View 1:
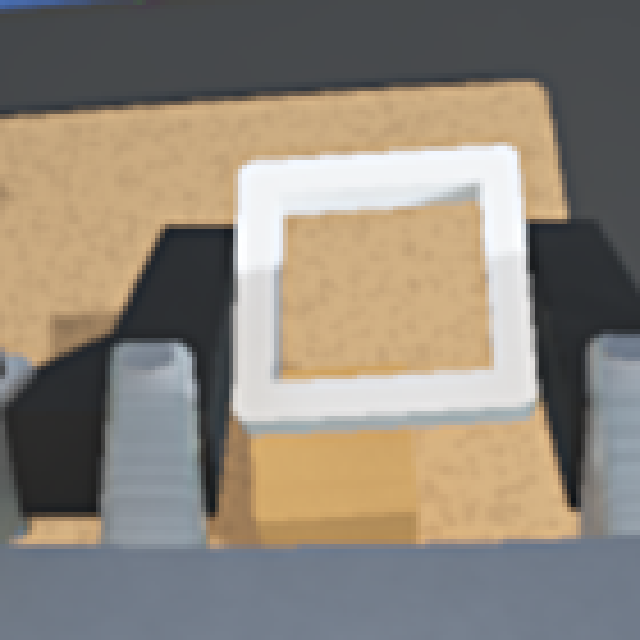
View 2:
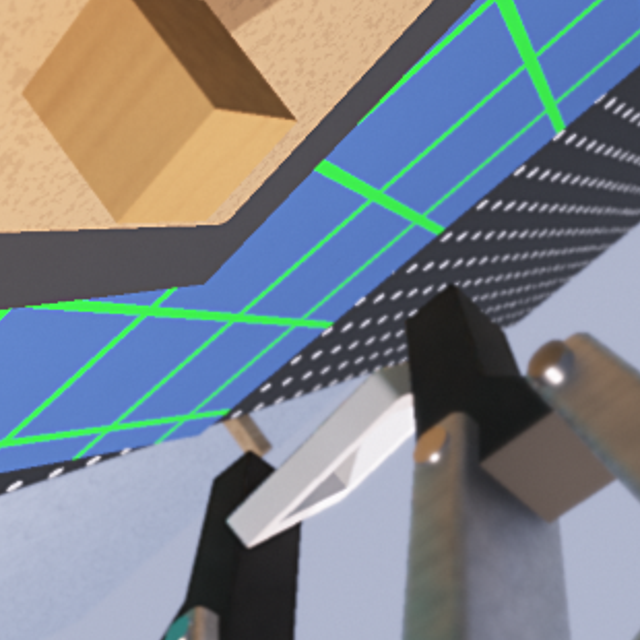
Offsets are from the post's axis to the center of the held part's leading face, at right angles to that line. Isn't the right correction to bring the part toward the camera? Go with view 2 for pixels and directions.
Yes

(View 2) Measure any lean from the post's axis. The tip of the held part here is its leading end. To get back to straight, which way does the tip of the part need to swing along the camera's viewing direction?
Toward the camera

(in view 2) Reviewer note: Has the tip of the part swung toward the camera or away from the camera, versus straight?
The tip has swung 2° away from the camera.

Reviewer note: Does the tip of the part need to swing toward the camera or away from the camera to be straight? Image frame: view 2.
The tip needs to swing 2° toward the camera.

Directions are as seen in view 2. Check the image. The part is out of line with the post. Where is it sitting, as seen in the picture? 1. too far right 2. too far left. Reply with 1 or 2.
2

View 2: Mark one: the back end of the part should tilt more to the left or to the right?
left

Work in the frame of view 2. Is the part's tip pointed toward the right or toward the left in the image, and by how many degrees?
Toward the left, 4°
